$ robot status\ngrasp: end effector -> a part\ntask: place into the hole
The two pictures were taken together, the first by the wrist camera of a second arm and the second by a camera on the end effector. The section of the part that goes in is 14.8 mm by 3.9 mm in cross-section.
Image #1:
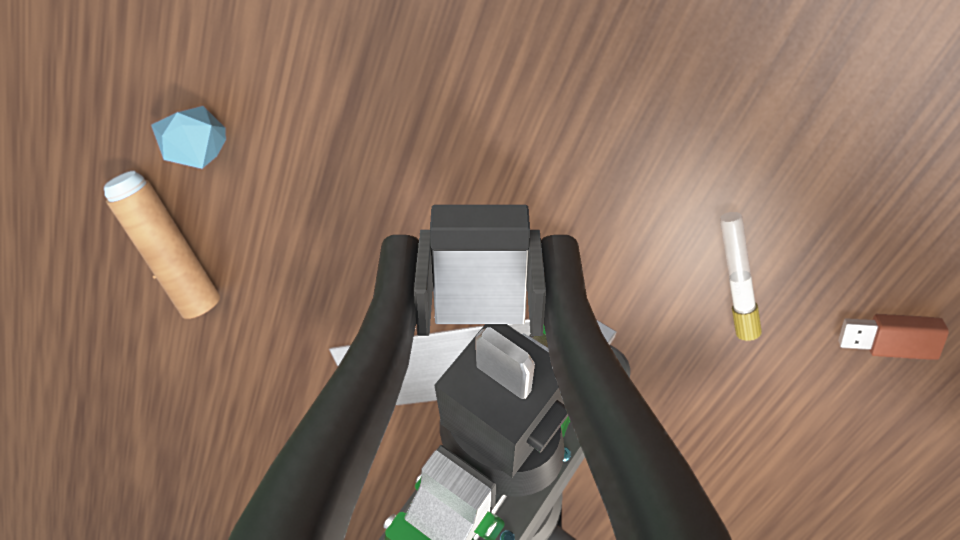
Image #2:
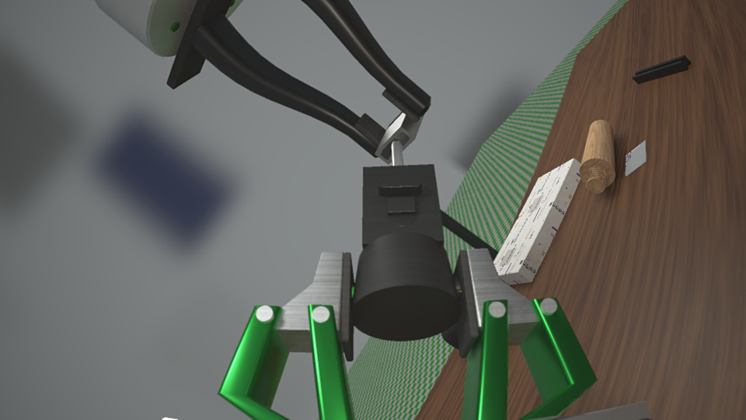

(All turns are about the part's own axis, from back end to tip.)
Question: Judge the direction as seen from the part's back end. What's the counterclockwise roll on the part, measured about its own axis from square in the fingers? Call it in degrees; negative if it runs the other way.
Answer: 2

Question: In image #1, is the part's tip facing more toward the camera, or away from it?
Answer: Toward
